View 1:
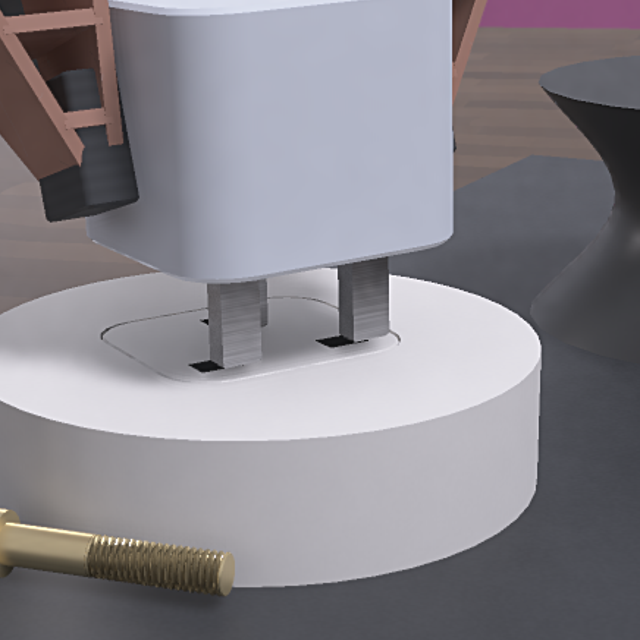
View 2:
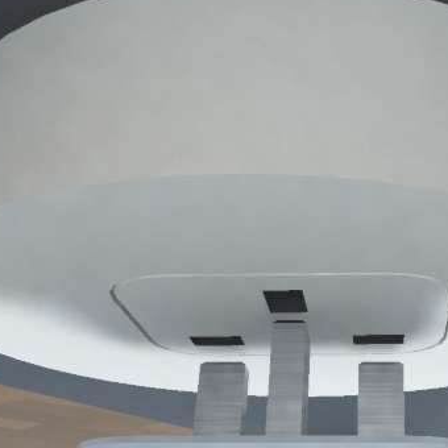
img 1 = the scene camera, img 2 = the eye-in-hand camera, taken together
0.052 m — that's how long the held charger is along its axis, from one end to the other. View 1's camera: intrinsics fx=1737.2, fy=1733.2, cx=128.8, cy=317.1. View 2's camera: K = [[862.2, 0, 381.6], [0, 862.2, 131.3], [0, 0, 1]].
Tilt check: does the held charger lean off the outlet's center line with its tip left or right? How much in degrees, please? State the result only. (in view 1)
1° right

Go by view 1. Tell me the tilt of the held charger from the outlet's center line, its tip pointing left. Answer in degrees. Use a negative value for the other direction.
-1

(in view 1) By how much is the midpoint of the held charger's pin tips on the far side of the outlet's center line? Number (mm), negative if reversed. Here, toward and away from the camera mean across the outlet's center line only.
-4.8

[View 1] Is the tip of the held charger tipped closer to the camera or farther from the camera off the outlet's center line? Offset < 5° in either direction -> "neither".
neither
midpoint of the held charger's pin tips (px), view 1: (268, 334)
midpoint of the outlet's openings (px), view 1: (248, 336)
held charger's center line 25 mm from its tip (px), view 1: (263, 173)
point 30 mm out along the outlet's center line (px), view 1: (244, 146)
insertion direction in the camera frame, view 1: [0.04, 0.96, 0.29]
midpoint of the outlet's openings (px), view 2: (291, 320)
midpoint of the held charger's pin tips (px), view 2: (297, 345)
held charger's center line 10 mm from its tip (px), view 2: (293, 424)
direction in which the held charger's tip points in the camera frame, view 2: [0.00, -0.87, 0.50]
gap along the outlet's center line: 1.8 mm
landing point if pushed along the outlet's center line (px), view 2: (298, 332)
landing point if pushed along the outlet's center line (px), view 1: (268, 345)
